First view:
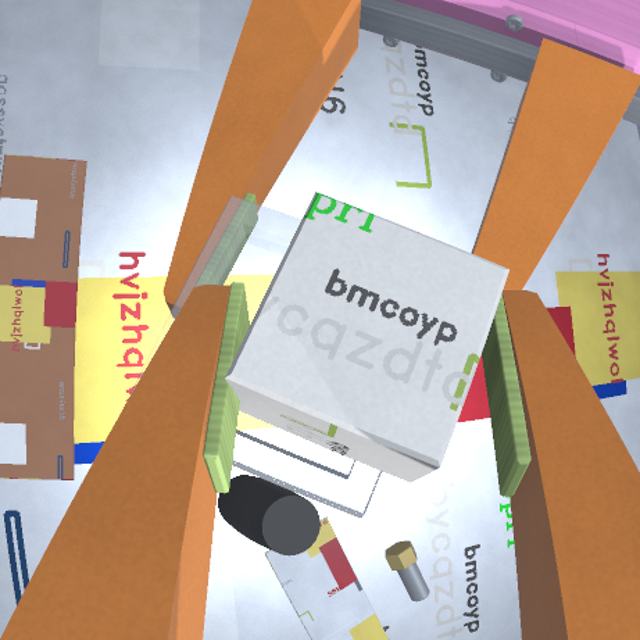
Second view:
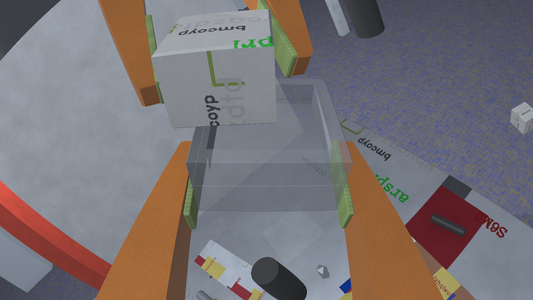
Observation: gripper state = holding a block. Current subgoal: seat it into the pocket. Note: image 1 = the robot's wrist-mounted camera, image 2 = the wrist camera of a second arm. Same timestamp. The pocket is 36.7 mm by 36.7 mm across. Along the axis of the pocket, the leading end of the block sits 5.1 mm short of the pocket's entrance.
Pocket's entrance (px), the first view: (291, 341)
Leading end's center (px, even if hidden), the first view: (359, 366)
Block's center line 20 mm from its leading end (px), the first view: (371, 330)
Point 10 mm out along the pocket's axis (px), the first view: (287, 323)
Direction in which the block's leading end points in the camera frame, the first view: [-0.05, 0.36, 0.93]
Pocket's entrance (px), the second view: (268, 111)
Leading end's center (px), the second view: (227, 97)
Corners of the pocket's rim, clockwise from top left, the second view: (219, 84), (314, 84), (332, 149), (206, 149)
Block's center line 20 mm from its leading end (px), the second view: (219, 40)
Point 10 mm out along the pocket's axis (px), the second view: (269, 85)
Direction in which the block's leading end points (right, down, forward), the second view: [0.06, 0.71, 0.70]
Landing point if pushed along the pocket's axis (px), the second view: (228, 109)
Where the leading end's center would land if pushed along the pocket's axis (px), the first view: (358, 373)
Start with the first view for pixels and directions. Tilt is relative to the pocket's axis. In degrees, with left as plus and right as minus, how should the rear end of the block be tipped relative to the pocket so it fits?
+4°
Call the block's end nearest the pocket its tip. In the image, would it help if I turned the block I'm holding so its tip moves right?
Yes
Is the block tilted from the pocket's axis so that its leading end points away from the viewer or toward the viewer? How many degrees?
Away, 1°
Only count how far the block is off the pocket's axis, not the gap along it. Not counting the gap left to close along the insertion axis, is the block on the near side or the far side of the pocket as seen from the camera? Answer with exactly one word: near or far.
near
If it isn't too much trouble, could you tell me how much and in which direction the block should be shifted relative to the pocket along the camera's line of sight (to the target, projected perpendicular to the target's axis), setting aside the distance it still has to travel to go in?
6.9 mm away from the camera
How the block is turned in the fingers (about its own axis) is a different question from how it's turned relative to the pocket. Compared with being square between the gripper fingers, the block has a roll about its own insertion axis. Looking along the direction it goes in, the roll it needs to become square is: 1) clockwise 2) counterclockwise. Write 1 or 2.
2
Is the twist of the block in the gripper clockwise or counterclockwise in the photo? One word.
clockwise
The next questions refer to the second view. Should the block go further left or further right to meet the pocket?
right
